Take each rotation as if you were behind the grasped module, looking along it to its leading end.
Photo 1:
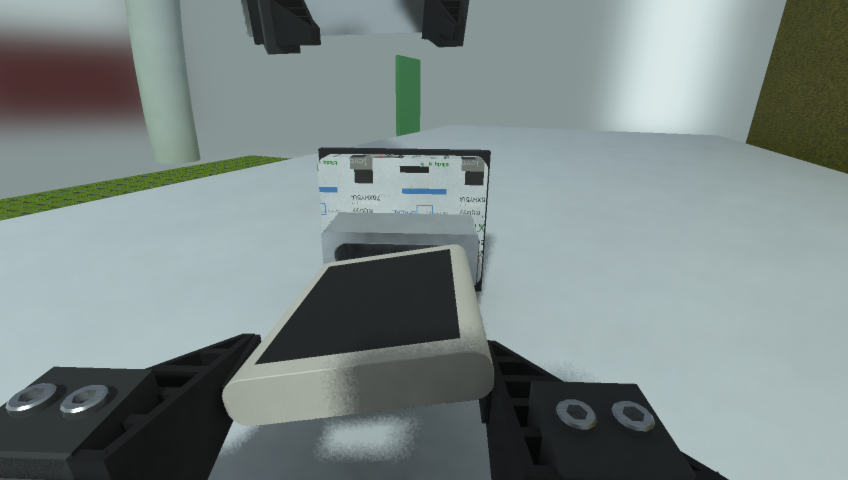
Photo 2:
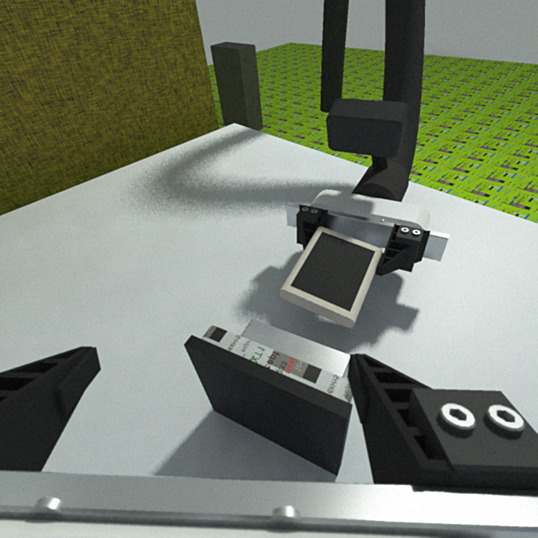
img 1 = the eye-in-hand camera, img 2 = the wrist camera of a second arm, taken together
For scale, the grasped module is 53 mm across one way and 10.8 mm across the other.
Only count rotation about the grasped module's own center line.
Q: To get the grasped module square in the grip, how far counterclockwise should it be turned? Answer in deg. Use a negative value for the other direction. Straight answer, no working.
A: -10

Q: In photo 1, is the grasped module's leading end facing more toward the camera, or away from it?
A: Away

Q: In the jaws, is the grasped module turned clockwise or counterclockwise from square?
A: Counterclockwise

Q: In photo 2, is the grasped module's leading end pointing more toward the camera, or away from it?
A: Toward
